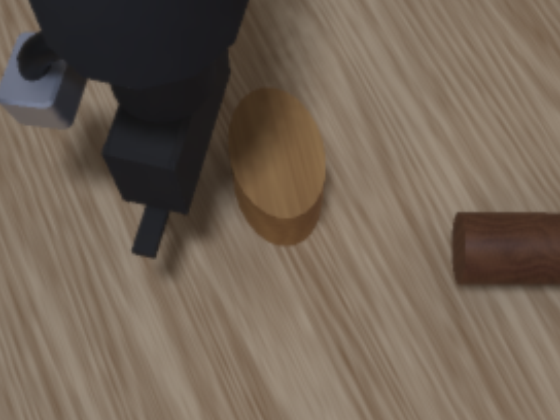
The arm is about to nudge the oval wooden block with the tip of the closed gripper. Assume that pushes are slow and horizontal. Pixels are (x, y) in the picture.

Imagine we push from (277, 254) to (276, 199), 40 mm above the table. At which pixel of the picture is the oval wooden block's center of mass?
(277, 168)

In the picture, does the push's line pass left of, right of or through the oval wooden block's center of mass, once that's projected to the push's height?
Through it

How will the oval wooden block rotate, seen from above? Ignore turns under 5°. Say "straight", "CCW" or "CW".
straight
